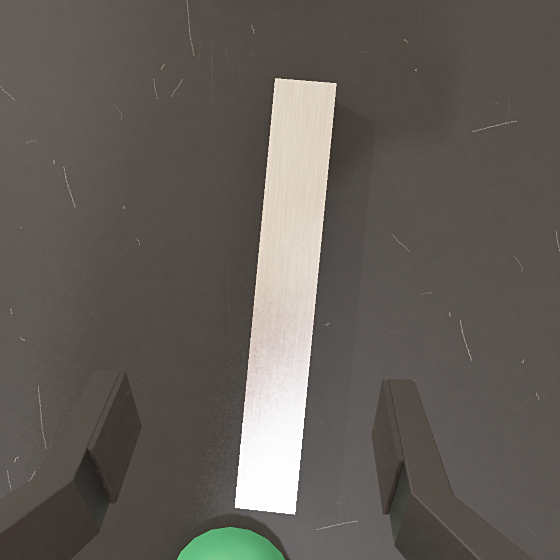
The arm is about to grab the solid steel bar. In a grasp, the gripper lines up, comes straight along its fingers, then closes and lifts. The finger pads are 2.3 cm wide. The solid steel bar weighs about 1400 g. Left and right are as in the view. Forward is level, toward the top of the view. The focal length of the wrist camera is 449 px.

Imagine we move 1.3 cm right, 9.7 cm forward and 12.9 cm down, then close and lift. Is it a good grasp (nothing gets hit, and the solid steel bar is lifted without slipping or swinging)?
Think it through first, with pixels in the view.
Open fingertips: (239, 161) and (358, 163)
Their height above the table: 1.1 cm
Way in: clear.
The fingers overlap it by 2.3 cm from their tips.
Width at the pads: 3.4 cm
Once gripped, the pads press on it about 5° from head-on.
Weight: about 1400 g
Center of mass: (285, 296)
That's more twist than the pads can resist.
Answer: No
